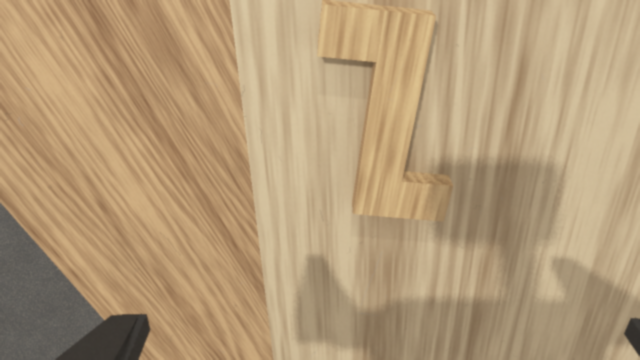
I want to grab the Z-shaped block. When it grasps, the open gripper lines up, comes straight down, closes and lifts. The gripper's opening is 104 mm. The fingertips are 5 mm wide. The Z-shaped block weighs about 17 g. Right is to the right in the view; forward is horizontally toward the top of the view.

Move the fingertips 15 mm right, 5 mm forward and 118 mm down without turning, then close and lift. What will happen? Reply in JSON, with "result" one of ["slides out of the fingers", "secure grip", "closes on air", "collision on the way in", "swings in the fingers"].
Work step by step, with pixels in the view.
Open fingertips: [268, 101] and [516, 103]
Their height above the table: 7 mm
Way in: clear.
The fingers overlap it by 3 mm from their tips.
Width at the pads: 19 mm
Once gripped, the pads press on it about 5° from head-on.
Weight: about 17 g
Center of mass: [388, 121], 10 mm horizontally from the middle of where it's gripped
The pads can hold that.
Answer: {"result": "secure grip"}

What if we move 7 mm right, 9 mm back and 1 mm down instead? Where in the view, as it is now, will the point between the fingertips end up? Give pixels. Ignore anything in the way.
[415, 345]

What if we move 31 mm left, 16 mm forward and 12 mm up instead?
[230, 308]

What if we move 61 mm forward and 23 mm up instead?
[444, 92]

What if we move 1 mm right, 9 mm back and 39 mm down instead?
[373, 244]

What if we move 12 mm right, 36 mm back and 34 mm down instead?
[405, 325]

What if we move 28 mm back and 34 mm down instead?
[368, 304]
